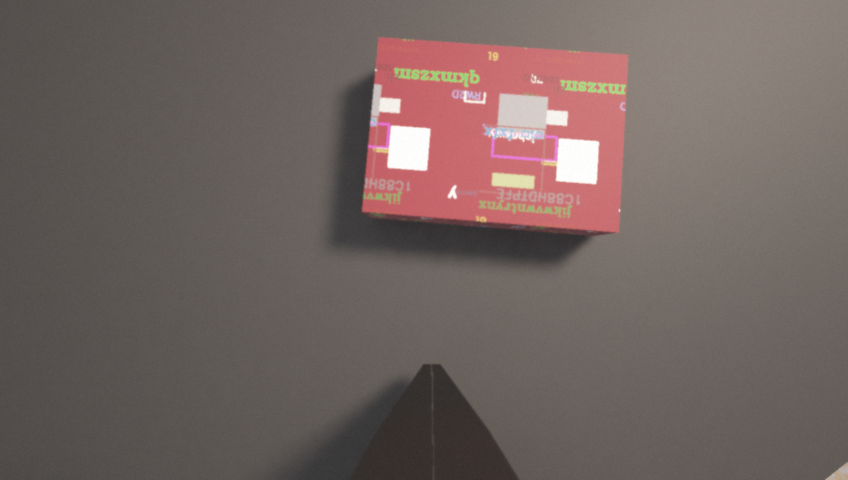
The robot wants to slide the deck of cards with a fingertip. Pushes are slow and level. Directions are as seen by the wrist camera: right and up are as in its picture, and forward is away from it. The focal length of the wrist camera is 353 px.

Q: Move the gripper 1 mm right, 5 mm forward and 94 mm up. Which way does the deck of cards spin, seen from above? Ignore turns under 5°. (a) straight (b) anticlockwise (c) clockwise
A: c
